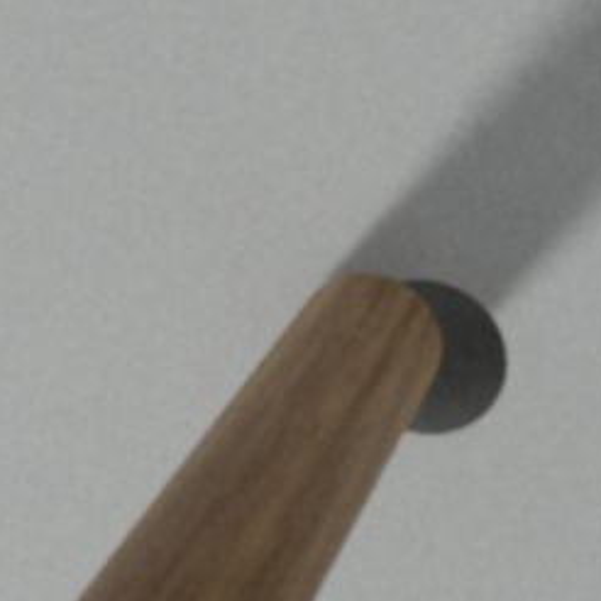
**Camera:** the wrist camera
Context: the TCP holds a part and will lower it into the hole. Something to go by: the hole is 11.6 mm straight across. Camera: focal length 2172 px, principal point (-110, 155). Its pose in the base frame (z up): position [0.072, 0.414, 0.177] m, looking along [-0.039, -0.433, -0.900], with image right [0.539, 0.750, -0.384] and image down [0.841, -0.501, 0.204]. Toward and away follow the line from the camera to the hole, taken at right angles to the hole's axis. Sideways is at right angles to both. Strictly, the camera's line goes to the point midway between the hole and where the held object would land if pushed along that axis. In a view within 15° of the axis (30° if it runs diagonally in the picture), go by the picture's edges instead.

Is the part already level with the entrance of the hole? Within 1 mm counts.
yes
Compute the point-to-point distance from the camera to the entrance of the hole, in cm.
16.1 cm
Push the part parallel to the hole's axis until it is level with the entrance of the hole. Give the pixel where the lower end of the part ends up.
(372, 335)
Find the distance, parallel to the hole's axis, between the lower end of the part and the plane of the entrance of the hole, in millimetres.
0 mm
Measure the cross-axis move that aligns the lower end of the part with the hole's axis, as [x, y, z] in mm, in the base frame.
[3.2, 2.3, 0.0]
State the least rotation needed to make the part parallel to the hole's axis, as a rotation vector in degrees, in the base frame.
[-2, -1, 0]
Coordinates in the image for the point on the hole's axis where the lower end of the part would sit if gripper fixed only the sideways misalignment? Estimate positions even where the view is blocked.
(423, 358)
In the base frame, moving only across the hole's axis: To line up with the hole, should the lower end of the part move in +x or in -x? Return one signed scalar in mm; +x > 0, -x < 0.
+3
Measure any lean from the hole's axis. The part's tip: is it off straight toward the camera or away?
Toward, by 2°.
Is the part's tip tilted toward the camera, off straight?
Yes.
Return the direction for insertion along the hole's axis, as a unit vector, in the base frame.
[0.00, 0.00, -1.00]
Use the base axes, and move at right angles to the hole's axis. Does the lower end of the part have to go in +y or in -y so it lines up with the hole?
+y
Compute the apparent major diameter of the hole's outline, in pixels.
167 px
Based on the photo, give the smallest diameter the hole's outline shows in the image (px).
151 px
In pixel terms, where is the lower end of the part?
(371, 336)
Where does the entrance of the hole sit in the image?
(424, 357)
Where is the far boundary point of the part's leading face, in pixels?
(346, 378)
